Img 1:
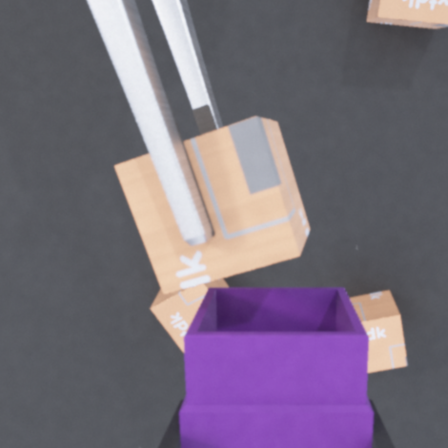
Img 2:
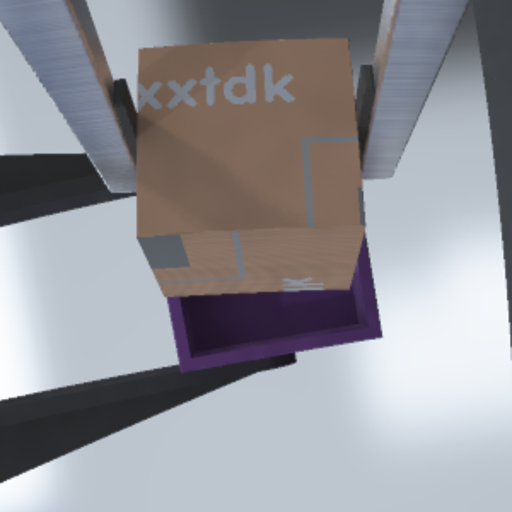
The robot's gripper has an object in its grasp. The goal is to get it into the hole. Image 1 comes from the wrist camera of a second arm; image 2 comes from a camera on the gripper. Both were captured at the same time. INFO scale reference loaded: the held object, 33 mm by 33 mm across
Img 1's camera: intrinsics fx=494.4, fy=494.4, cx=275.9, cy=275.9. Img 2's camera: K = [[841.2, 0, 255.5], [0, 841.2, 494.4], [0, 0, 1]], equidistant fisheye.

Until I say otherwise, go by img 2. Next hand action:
Swing the object's tail end 2° right and 18° toward the bottom of the picture, pivoting on its leading end. Twist it 8° counterclockwise, as seen from its tail end. Move the object 2.2 mm right and 8.0 mm toward the bottom of the picture. Then slide it straight in.

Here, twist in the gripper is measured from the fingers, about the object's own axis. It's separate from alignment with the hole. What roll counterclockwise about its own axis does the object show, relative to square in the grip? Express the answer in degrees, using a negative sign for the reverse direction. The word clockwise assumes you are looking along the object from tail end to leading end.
0

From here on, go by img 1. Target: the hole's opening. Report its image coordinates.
(276, 307)

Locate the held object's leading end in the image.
(244, 258)

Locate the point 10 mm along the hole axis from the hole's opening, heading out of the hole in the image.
(276, 270)

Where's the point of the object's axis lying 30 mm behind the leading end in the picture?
(204, 143)

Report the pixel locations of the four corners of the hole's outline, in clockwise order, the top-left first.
(215, 289), (337, 289), (355, 331), (196, 331)

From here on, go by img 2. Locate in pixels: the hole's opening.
(264, 253)

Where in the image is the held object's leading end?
(253, 207)

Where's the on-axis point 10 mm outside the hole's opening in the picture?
(265, 251)

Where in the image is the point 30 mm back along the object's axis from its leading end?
(246, 131)

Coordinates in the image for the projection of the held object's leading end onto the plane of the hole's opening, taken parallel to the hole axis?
(252, 213)

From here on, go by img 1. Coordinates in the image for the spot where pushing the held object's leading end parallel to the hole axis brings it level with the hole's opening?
(245, 308)
